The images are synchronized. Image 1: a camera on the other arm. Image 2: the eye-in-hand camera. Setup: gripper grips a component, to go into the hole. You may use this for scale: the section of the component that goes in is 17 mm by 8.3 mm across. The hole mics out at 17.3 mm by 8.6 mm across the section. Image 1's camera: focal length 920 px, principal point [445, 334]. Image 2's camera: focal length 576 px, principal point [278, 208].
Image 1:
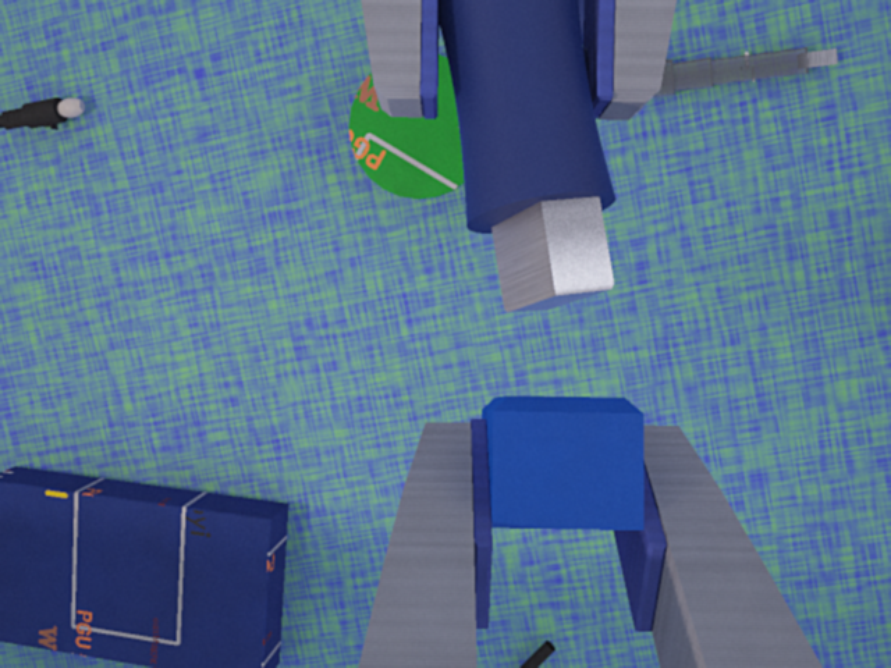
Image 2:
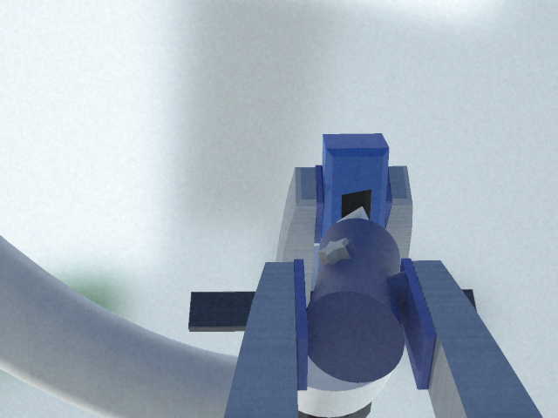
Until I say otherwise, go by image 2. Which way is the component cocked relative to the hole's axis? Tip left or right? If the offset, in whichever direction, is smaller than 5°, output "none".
Right
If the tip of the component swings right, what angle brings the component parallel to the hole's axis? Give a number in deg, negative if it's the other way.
-9
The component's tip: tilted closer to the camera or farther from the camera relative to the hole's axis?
Farther
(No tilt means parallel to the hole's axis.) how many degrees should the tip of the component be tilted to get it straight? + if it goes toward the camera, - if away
+4°
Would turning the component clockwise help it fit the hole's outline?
Yes.
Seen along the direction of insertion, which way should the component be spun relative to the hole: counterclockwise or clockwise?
It should be spun clockwise.
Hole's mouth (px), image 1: [554, 397]
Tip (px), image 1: [554, 302]
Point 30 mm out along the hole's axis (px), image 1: [555, 184]
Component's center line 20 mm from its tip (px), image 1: [532, 164]
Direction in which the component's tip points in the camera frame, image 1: [0.15, 0.98, -0.10]
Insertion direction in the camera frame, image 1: [-0.01, 1.00, -0.07]
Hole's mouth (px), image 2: [355, 216]
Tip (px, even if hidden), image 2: [360, 236]
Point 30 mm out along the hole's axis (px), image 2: [369, 266]
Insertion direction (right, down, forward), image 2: [0.01, -0.41, 0.91]
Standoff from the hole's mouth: 13 mm
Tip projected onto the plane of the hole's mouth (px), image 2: [355, 216]
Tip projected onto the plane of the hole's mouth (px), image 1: [553, 397]
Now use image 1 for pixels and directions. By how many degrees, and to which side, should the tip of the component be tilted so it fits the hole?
9° to the left
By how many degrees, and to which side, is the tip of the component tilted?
9° to the right
